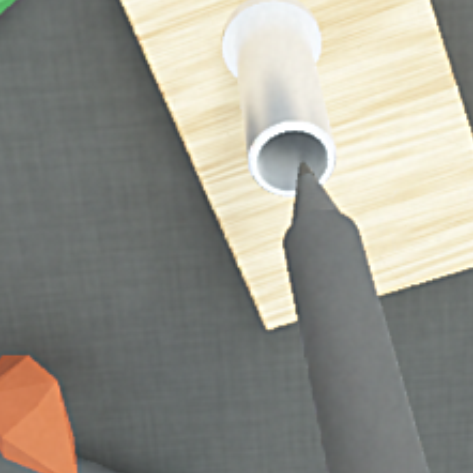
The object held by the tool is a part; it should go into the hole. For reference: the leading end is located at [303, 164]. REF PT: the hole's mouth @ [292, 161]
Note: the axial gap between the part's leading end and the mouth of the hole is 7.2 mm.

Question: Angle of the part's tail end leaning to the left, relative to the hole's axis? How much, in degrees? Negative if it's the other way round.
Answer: -2

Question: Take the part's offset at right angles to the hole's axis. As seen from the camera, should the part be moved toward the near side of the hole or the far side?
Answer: far

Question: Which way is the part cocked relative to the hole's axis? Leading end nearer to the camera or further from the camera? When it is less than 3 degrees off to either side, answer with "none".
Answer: none

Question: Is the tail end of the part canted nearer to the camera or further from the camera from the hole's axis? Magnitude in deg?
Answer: 0 degrees

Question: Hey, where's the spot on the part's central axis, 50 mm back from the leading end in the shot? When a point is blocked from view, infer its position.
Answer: [358, 391]

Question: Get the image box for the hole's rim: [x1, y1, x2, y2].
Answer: [256, 129, 328, 191]

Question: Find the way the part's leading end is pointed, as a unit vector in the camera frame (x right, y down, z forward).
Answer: [-0.04, -0.50, 0.87]

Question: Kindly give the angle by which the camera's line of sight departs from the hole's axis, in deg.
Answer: 33 degrees

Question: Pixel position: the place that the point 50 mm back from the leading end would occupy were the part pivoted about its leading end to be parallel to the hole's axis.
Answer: [346, 390]

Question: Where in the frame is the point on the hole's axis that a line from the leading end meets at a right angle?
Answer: [297, 186]

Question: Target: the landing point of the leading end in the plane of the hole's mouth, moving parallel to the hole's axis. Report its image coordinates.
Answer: [298, 140]

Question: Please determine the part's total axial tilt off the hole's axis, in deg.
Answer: 2 degrees
